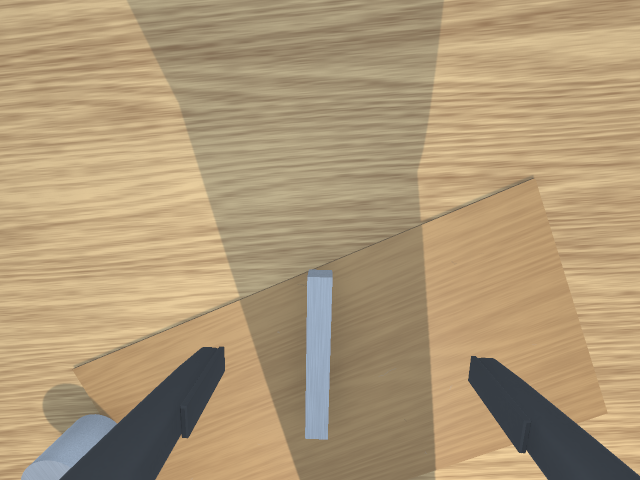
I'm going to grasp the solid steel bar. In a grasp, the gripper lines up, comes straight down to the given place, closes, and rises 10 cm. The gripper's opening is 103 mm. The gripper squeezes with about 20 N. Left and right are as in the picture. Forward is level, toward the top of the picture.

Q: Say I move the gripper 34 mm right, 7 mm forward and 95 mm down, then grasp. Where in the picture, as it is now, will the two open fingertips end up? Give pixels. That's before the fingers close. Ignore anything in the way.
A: [314, 276] and [458, 281]

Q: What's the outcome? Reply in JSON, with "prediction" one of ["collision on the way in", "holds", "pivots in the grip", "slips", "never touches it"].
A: {"prediction": "collision on the way in"}

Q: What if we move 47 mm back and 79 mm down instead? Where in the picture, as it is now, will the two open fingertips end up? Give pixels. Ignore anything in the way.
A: [265, 356] and [412, 362]

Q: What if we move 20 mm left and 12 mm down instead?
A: [190, 343] and [412, 351]
